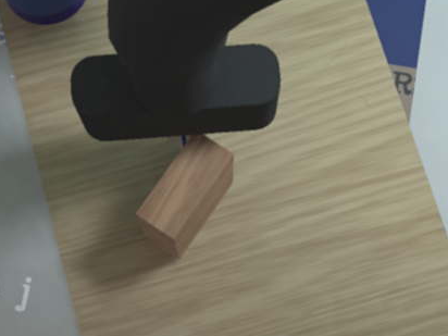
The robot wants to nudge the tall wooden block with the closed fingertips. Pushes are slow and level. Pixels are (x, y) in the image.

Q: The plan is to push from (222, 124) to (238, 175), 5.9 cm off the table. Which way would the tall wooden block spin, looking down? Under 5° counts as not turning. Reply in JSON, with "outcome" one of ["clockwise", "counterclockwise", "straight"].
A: {"outcome": "clockwise"}
